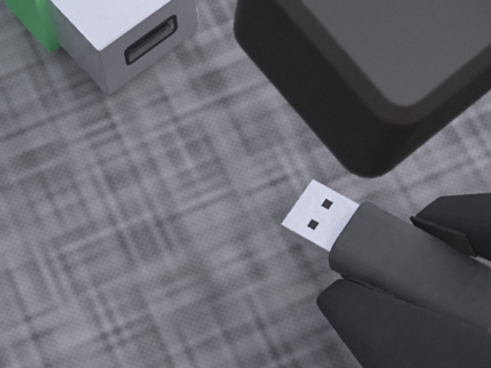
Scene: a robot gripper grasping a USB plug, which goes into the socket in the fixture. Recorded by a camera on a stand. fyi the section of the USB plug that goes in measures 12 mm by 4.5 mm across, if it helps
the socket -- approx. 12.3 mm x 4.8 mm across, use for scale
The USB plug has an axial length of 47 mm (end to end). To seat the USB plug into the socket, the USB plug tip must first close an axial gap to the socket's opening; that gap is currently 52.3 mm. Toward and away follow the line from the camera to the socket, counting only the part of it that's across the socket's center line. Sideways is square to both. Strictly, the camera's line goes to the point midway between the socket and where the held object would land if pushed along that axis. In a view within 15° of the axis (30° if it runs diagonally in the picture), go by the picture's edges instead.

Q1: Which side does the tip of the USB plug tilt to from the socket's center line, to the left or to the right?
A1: left
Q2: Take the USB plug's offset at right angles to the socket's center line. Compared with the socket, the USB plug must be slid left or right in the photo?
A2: Right
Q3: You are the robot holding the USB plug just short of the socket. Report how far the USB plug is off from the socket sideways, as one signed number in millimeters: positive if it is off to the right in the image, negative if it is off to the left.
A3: -2.0 mm
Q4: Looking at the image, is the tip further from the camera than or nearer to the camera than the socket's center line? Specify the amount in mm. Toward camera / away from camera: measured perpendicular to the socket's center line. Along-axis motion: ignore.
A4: 4.5 mm nearer
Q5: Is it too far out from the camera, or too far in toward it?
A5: Too far in toward the camera, 4.5 mm.
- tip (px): [296, 205]
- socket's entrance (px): [151, 39]
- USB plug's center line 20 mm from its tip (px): [381, 252]
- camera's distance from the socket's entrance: 31.5 cm
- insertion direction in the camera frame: [-0.64, -0.70, 0.31]
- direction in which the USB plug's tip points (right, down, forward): [-0.83, -0.48, 0.28]
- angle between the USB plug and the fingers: 47°
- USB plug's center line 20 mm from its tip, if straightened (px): [362, 274]
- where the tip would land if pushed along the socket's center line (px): [137, 39]
